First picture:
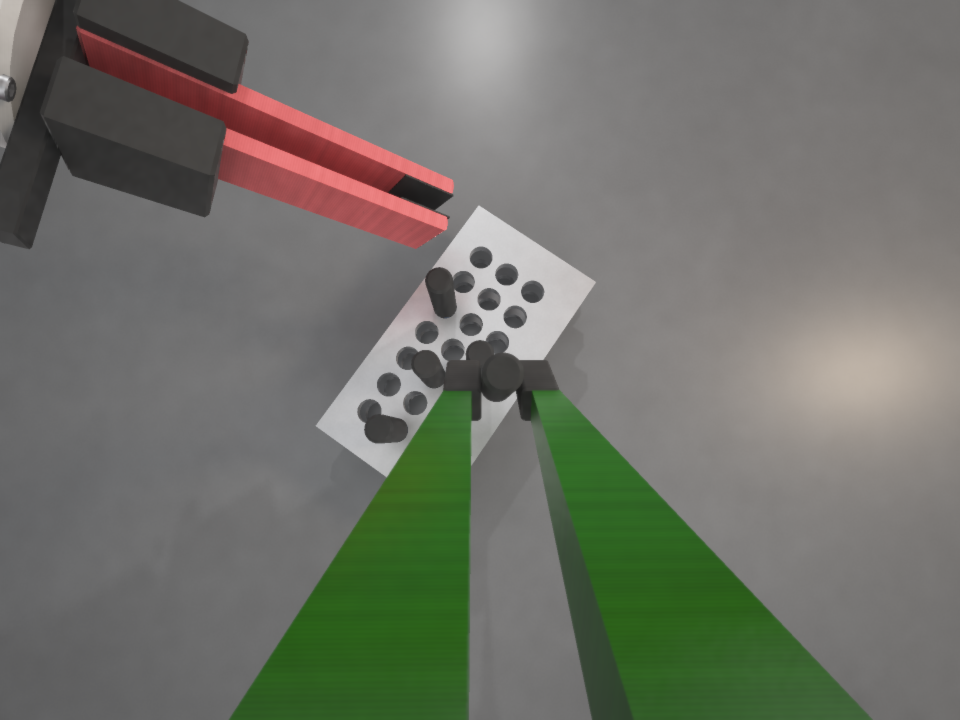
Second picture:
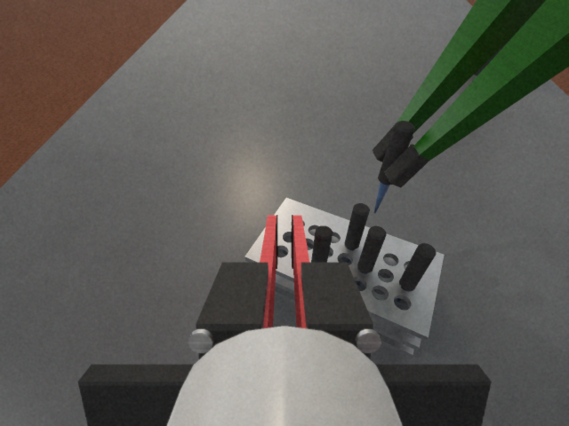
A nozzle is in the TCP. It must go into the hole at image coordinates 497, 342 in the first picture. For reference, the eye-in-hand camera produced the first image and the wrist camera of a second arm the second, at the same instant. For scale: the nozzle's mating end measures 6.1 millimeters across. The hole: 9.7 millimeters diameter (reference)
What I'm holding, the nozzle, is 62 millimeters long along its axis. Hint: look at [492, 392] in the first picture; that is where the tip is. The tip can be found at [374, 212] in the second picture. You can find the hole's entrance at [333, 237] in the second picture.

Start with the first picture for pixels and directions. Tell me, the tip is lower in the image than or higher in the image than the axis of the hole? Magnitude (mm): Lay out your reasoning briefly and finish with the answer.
Tip at [492, 392], hole at [497, 342]
Gap along the axis ≈ 24.5 mm
Pushed straight in, it lands at [490, 398]
Its miss has a component of 55.6 px toward the bottom of the picture
Scale that way ≈ 2.44 px/mm
Offset = 55.6 / 2.44 = 22.8 mm
Answer: Lower, 22.8 mm

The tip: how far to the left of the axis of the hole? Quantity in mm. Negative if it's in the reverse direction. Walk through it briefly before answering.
Tip at [492, 392], hole at [497, 342]
Gap along the axis ≈ 24.5 mm
Pushed straight in, it lands at [490, 398]
Its miss has a component of 6.8 px to the left
Scale that way ≈ 2.46 px/mm
Offset = 6.8 / 2.46 = 2.8 mm
Answer: 2.8
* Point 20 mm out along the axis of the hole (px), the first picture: [499, 332]
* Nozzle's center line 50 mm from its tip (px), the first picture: [500, 378]
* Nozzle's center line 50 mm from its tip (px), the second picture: [397, 146]
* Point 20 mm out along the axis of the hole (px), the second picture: [337, 217]
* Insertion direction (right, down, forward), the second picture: [-0.01, 0.68, 0.73]
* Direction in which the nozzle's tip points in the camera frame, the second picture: [-0.03, 0.68, 0.73]
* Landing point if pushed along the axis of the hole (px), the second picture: [367, 237]
